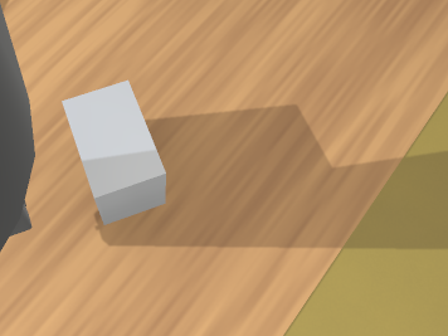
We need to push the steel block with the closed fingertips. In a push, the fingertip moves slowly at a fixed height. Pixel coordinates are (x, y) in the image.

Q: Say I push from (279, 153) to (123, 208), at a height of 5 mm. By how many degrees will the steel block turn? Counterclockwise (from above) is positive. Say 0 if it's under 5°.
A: -49

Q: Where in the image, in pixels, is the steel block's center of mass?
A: (115, 154)
